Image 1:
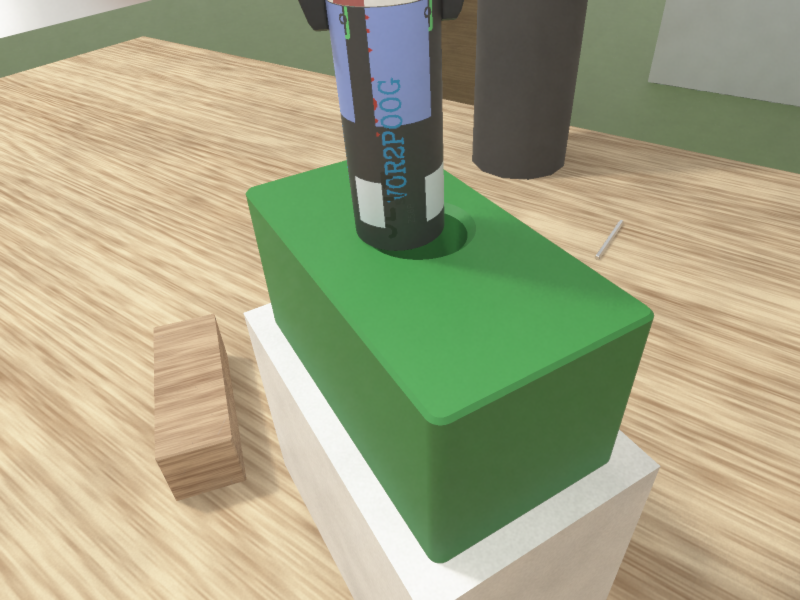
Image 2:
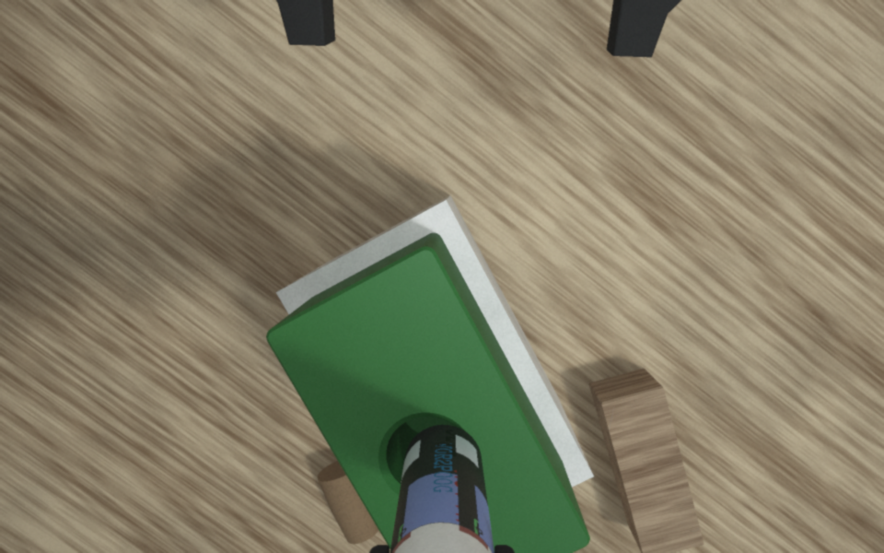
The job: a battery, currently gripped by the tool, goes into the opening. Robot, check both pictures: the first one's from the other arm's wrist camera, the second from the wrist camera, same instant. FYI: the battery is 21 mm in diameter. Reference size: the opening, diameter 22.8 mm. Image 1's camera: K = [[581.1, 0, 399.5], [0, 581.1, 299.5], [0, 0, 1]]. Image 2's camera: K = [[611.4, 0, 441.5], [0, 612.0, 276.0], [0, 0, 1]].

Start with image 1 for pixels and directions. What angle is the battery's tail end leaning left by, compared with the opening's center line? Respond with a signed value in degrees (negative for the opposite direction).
1
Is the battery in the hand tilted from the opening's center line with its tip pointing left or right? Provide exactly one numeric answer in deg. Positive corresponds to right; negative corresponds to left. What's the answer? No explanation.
1
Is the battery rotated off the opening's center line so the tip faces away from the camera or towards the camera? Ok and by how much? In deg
Away, 1°
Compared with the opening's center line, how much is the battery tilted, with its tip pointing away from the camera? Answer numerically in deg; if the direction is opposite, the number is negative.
1
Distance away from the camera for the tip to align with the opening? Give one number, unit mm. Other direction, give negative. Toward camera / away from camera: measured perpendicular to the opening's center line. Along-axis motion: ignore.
-0.2
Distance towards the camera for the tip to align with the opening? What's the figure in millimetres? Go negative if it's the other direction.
0.2
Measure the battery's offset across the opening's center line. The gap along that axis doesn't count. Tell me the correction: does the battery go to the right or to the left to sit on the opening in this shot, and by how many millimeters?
To the right, 4.6 millimeters
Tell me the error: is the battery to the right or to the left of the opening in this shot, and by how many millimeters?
To the left, 4.6 millimeters
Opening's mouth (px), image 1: (419, 227)
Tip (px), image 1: (400, 226)
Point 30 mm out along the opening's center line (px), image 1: (416, 102)
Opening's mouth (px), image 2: (426, 458)
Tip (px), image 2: (443, 461)
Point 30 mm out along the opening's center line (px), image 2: (419, 518)
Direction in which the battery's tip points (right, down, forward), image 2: [0.01, -0.13, 0.99]
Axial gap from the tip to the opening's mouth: 0.5 mm
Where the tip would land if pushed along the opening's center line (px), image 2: (443, 460)
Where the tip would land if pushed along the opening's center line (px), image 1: (400, 227)
